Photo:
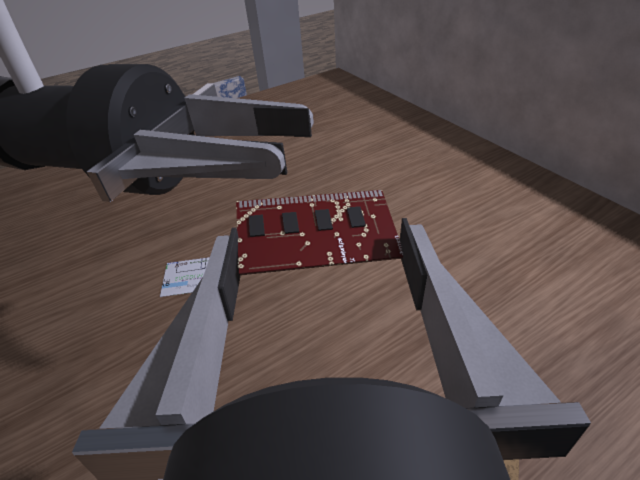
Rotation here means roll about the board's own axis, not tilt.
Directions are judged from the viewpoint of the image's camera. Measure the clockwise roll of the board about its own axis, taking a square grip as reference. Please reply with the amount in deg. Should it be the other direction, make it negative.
5

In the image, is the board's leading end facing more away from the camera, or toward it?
Away

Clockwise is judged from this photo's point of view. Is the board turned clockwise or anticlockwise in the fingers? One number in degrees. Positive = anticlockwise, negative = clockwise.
-5

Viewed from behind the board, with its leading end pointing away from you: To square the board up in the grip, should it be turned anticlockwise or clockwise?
Anticlockwise

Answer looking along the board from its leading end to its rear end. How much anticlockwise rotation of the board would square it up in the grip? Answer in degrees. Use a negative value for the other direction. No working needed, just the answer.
-5
